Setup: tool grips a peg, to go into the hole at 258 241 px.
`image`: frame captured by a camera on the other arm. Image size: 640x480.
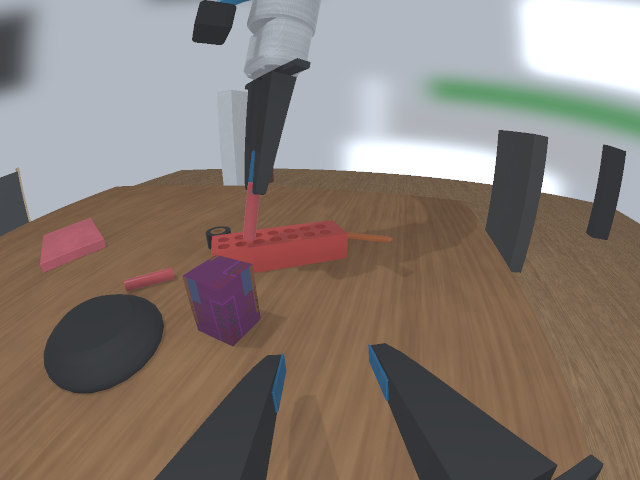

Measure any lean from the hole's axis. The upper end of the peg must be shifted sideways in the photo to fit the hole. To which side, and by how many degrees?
Left, 11°

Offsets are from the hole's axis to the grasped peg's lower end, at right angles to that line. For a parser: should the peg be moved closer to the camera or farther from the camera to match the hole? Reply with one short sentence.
It should be moved farther from the camera.

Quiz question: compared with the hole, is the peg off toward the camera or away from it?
Toward it

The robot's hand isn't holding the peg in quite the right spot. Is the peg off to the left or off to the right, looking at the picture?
It's off to the left.

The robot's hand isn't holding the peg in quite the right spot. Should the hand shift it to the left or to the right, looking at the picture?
It should shift it to the right.
